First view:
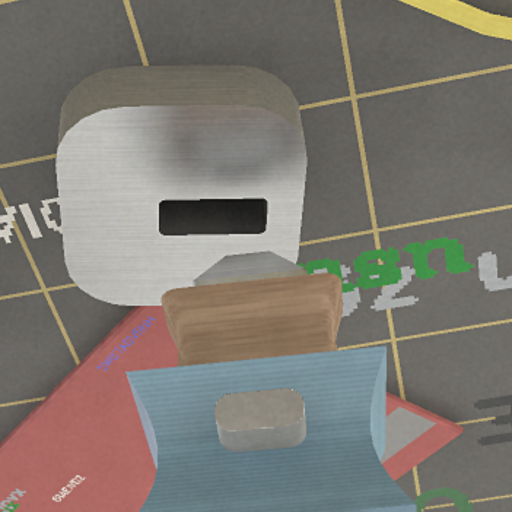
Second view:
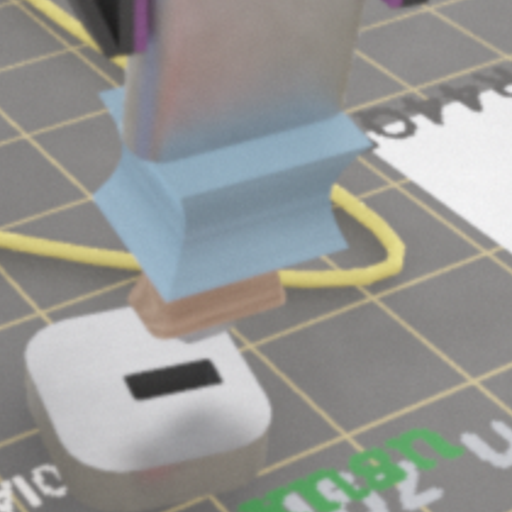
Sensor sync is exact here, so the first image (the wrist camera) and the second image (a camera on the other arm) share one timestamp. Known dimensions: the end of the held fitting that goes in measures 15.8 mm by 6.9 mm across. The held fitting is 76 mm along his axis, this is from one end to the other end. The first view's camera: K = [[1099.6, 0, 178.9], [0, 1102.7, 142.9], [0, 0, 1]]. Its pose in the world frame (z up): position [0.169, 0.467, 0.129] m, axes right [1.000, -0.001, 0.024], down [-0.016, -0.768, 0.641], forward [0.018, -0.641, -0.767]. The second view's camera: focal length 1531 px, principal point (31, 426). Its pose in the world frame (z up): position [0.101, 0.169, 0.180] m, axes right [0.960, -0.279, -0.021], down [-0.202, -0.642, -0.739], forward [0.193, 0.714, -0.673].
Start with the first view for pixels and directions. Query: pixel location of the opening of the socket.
(213, 217)

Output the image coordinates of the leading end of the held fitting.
(248, 259)

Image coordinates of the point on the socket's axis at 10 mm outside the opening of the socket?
(216, 265)

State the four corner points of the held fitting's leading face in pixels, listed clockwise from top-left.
(224, 255), (271, 250), (272, 263), (226, 268)

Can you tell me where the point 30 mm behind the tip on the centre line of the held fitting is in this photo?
(266, 452)

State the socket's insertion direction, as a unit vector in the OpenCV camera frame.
[-0.02, -0.64, 0.77]

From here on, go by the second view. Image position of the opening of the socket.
(173, 379)

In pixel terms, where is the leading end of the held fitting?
(201, 333)

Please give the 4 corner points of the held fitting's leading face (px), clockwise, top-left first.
(179, 333), (215, 322), (223, 333), (187, 344)

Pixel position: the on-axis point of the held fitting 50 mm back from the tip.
(238, 85)

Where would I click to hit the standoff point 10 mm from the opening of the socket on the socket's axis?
(175, 333)

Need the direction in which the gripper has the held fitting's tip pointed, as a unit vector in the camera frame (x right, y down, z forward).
[-0.02, 0.66, 0.75]

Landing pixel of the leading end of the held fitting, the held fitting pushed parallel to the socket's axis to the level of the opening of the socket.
(198, 373)

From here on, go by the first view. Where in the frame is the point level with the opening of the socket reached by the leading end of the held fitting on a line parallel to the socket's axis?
(244, 216)

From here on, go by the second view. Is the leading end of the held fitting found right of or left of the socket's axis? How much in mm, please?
right, 4.3 mm

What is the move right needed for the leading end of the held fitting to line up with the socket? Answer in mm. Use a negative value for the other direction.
-4.3

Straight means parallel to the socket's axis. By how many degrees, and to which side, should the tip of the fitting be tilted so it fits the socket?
3° to the right

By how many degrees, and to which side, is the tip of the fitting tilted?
3° to the left

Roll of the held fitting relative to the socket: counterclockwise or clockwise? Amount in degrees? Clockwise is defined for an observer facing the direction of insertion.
counterclockwise, 8°

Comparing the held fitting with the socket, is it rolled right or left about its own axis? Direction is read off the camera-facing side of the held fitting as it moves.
right

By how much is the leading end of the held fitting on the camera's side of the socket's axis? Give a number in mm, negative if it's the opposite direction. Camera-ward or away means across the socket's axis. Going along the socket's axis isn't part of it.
-1.8

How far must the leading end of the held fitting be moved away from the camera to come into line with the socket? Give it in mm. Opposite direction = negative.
-1.8

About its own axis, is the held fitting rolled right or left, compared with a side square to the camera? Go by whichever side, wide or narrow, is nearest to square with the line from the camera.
right

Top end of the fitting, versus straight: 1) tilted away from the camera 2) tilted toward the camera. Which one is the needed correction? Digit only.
1
